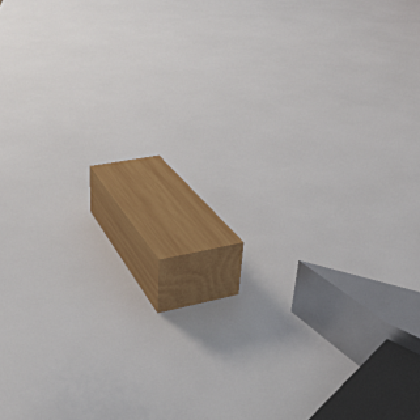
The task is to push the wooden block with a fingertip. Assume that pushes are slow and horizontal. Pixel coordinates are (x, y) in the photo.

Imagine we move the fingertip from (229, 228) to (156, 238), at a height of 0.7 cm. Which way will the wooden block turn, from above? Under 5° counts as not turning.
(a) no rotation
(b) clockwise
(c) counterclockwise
a
